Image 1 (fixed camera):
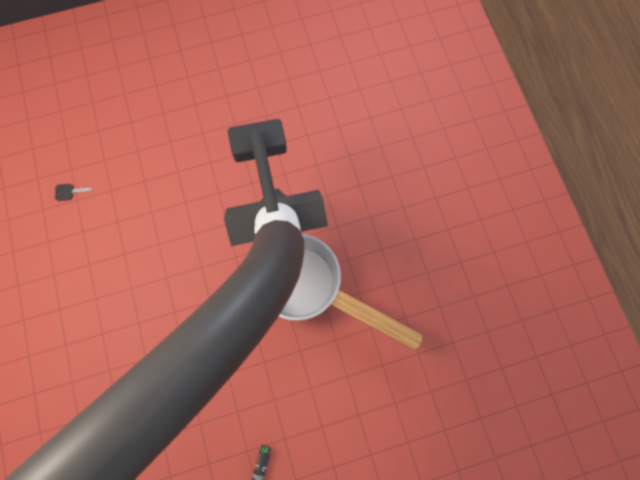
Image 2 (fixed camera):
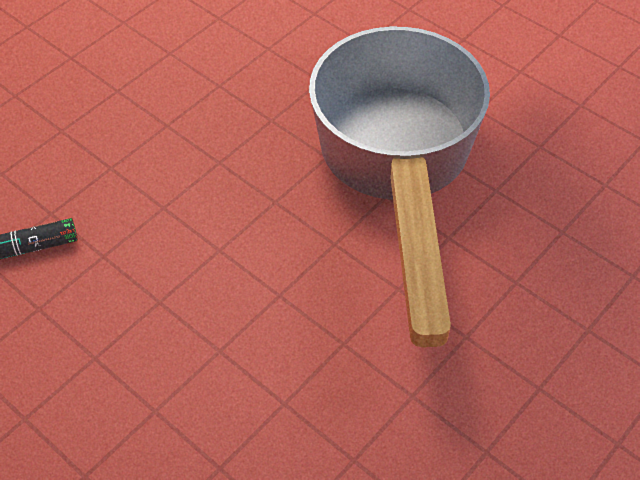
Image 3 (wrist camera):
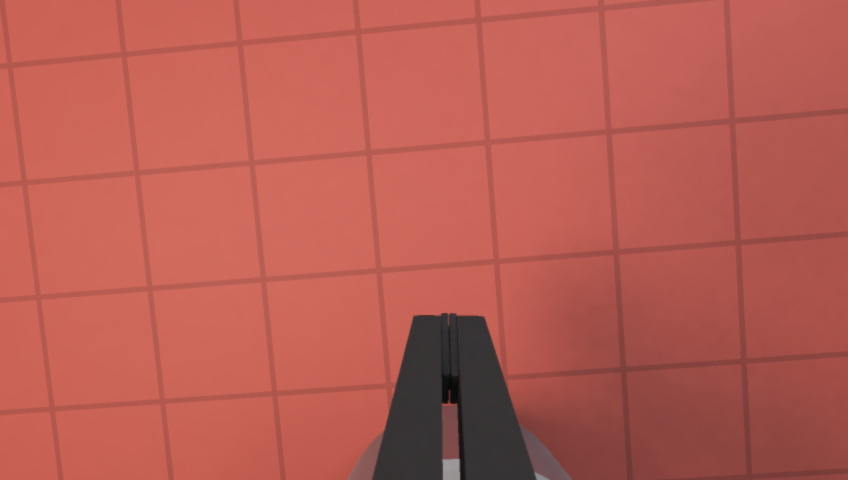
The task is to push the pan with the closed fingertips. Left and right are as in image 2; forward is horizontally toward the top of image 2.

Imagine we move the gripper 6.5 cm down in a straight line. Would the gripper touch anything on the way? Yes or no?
No
